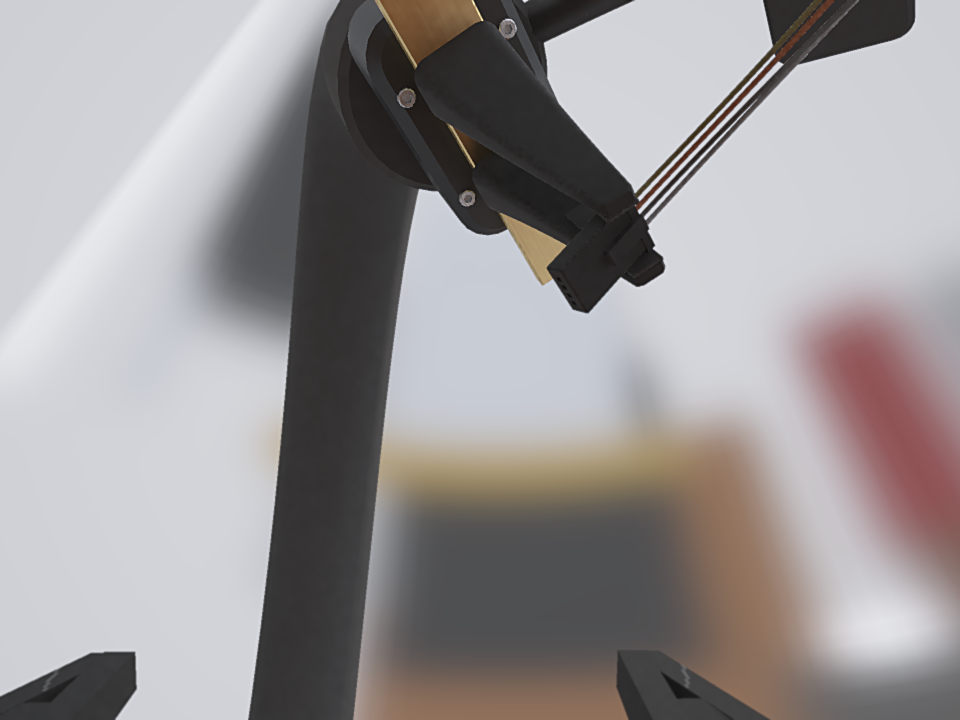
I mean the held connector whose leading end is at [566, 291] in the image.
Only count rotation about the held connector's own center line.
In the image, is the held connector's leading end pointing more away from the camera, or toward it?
toward
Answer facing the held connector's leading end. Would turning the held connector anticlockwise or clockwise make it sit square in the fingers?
clockwise
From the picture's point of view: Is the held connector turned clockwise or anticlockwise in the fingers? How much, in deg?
5° anticlockwise
